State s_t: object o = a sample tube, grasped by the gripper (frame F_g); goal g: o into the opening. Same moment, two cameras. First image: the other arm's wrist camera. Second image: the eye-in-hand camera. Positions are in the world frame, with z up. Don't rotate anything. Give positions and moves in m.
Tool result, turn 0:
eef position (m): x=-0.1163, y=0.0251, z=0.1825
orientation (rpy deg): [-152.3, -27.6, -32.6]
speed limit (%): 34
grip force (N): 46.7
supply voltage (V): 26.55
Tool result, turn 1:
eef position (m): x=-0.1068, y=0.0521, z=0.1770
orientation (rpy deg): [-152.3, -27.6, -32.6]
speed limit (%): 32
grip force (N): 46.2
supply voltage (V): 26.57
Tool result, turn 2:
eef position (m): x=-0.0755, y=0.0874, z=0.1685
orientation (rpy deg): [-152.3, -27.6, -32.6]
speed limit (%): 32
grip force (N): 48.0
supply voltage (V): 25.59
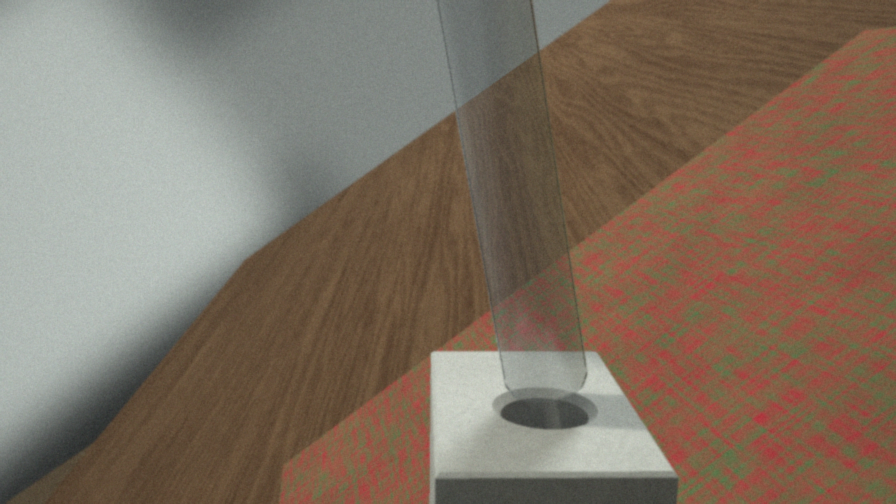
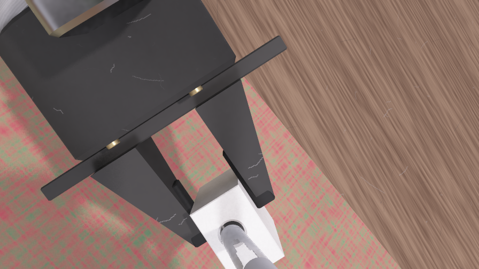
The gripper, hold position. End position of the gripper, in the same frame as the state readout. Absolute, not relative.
x=-0.0755, y=0.0874, z=0.1685
